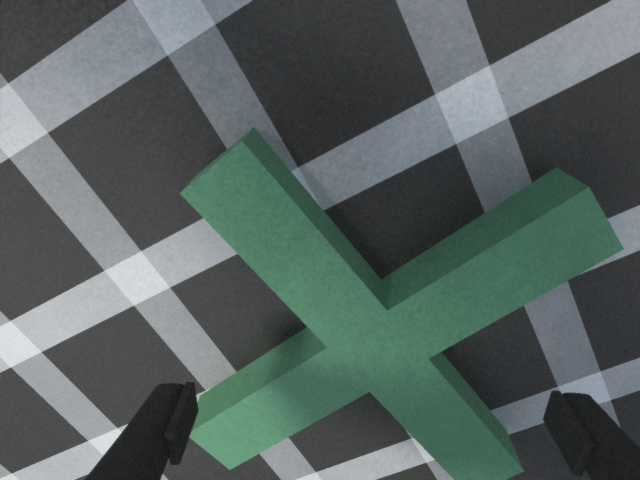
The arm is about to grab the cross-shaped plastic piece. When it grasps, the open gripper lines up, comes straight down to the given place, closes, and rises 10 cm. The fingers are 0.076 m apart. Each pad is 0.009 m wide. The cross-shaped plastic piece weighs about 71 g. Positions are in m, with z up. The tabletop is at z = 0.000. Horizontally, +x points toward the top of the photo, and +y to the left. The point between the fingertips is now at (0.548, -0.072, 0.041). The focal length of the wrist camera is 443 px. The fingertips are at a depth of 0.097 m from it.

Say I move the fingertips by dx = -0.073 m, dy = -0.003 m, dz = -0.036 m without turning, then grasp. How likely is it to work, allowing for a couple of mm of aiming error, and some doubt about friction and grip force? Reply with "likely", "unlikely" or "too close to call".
unlikely
